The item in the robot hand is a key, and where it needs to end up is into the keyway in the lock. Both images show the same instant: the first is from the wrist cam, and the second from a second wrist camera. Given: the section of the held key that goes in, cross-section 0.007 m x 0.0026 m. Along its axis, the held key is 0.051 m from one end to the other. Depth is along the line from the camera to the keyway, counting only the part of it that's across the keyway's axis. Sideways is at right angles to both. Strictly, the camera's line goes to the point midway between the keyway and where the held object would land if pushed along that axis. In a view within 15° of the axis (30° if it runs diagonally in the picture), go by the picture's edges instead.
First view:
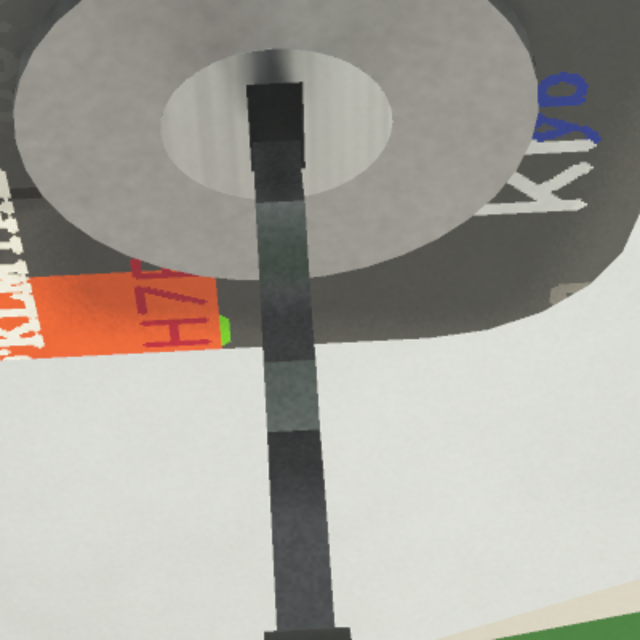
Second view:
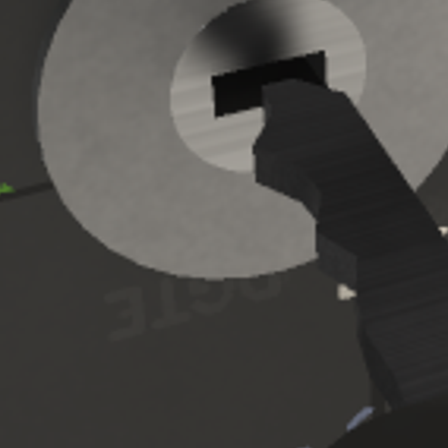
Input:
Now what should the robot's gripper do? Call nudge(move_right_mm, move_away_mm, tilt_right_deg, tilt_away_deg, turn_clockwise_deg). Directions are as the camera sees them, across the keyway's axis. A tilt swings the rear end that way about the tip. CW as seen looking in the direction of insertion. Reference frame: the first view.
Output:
nudge(0.1, 0.1, 0, 0, 0)
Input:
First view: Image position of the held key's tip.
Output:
(276, 153)
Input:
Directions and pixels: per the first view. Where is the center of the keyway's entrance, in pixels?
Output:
(276, 127)
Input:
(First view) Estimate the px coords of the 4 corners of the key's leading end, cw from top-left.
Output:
(252, 142), (299, 139), (300, 164), (254, 166)
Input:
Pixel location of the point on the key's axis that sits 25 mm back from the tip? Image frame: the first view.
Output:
(301, 561)
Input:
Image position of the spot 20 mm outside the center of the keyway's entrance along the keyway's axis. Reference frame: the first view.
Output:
(294, 434)
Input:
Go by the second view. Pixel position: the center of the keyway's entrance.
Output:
(270, 83)
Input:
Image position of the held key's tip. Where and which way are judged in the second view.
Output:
(278, 100)
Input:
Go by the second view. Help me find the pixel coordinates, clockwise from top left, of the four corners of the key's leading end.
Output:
(260, 86), (293, 78), (295, 113), (263, 121)
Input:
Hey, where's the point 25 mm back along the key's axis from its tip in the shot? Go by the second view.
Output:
(426, 338)
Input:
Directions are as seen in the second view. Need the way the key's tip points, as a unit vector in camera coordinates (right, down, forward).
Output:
[-0.40, -0.38, 0.83]
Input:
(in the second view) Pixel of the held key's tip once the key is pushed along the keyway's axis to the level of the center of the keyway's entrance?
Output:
(268, 84)
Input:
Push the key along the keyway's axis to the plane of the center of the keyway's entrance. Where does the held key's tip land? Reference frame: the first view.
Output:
(275, 126)
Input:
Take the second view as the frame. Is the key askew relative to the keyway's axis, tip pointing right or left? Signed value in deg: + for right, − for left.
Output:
0
